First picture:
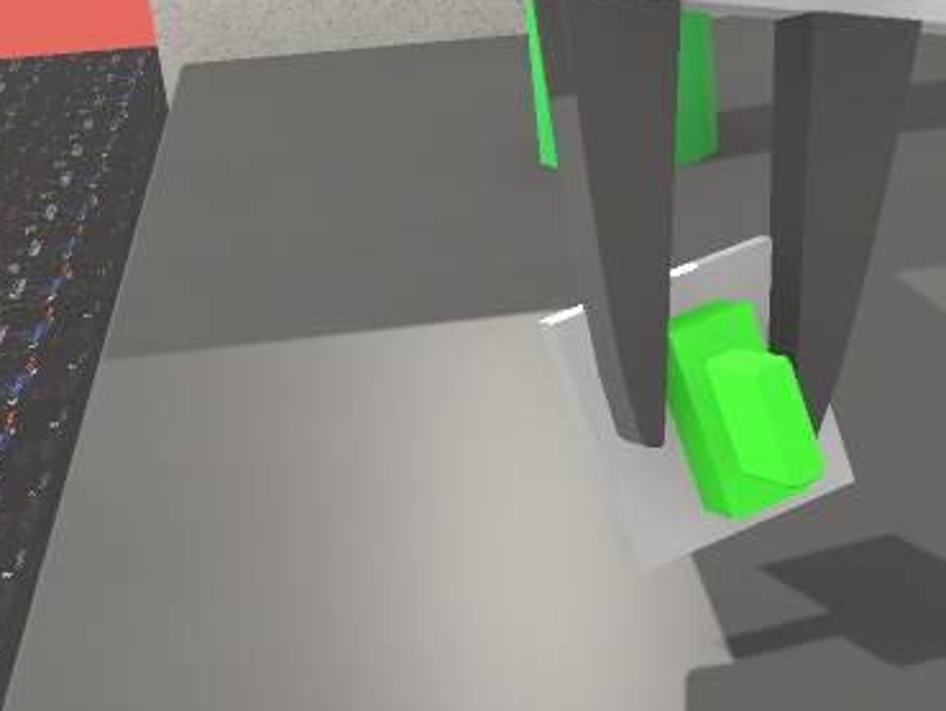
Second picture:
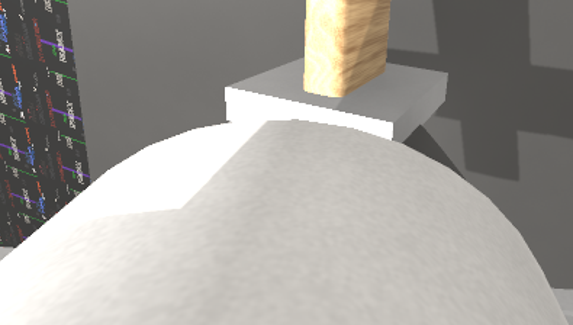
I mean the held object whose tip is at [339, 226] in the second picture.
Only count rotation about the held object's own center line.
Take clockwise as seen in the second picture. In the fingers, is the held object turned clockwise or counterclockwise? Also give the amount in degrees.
Clockwise, 22°

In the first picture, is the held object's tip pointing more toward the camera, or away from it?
Toward
